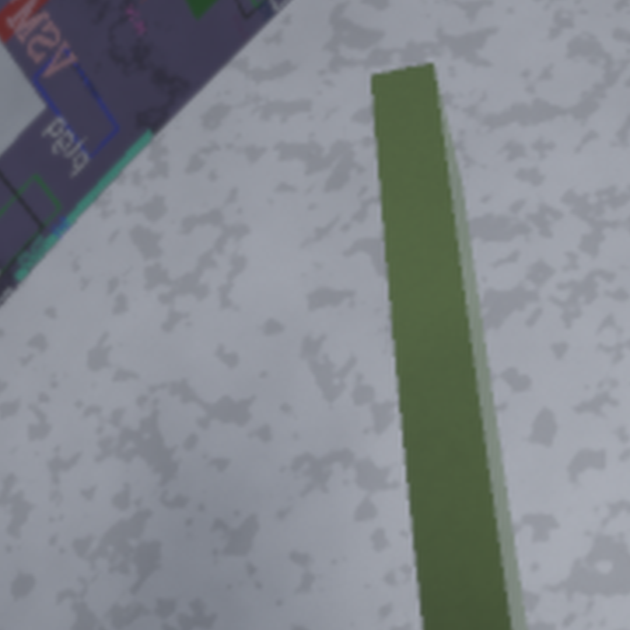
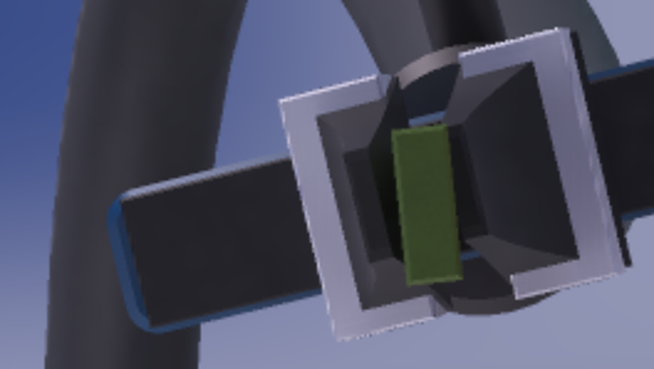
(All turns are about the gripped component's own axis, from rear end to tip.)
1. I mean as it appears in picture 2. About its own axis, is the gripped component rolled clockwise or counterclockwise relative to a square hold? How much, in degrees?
7.5° clockwise
